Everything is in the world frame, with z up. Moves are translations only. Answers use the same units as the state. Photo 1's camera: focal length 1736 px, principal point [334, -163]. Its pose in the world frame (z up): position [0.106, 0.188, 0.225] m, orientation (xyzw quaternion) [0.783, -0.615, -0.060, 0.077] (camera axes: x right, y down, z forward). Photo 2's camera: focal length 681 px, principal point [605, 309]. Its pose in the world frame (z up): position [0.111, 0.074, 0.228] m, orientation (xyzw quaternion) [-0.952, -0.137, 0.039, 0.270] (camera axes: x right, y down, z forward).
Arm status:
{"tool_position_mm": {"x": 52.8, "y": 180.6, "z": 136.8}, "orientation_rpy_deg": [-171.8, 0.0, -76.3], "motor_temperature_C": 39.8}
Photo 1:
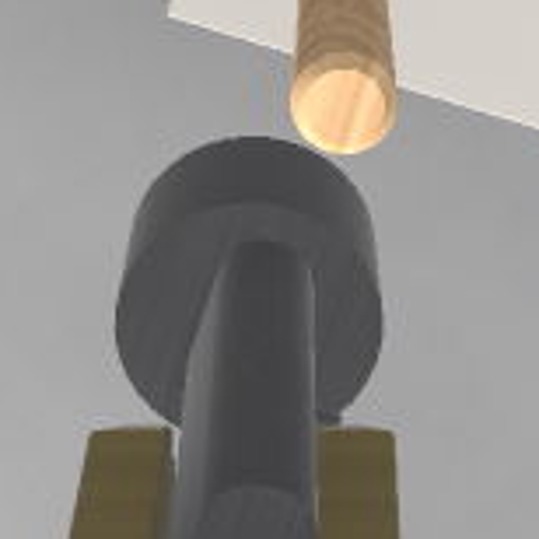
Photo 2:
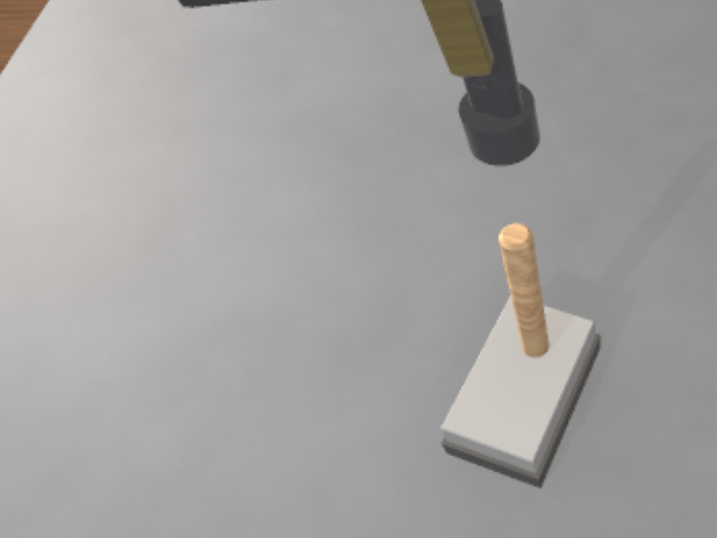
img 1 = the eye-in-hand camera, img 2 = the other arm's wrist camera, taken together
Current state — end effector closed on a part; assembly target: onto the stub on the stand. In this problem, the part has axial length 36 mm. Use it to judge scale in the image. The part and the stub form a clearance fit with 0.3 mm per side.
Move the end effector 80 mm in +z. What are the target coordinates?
{"x": 52.8, "y": 180.6, "z": 216.8}

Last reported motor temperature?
39.8 C
